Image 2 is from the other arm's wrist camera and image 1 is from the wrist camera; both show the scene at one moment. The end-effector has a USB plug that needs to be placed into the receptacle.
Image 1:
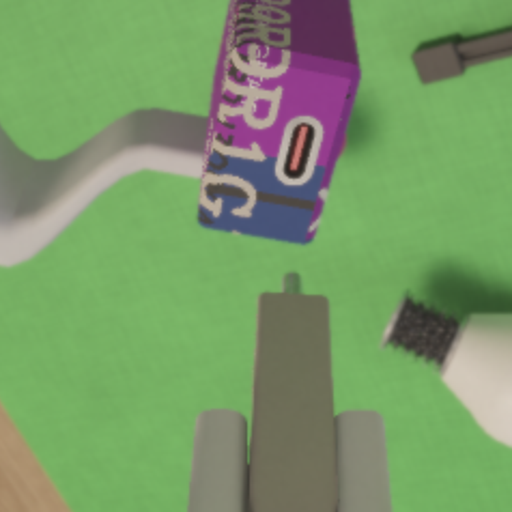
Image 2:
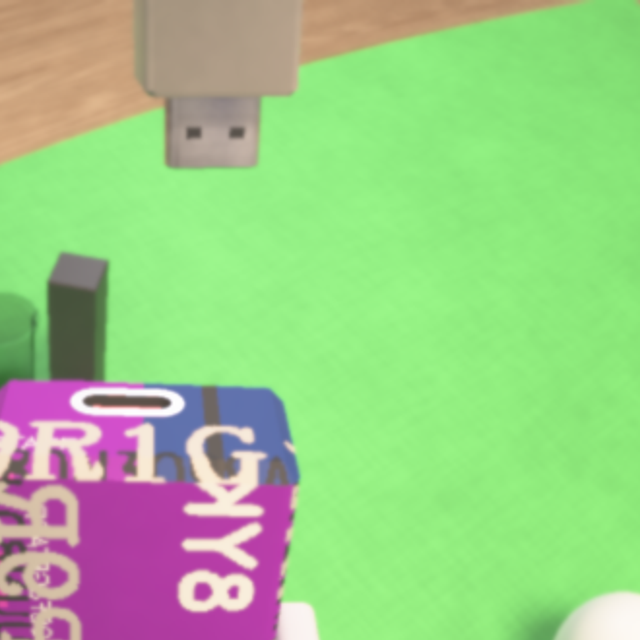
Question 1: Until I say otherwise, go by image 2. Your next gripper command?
Twist the USB plug 8° clockwise, as seen from its back end. Shift the USB plug 6.7 mm to the left. Then slide it straight in.

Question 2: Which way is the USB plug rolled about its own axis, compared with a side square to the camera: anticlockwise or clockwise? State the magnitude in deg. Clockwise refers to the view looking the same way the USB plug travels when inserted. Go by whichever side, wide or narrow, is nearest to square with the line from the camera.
anticlockwise, 12°

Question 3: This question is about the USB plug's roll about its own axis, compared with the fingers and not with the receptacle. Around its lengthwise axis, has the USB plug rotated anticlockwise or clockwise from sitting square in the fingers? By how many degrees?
clockwise, 4°
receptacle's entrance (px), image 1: [299, 151]
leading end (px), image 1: [290, 299]
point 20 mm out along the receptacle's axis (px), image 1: [301, 235]
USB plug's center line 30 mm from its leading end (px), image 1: [289, 480]
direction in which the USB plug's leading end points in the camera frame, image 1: [-0.03, -0.66, 0.75]
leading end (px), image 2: [211, 165]
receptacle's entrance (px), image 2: [127, 402]
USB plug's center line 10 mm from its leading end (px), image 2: [214, 53]
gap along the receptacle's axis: 23.8 mm
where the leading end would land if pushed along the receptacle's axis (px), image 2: [196, 403]
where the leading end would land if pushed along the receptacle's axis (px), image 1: [288, 192]
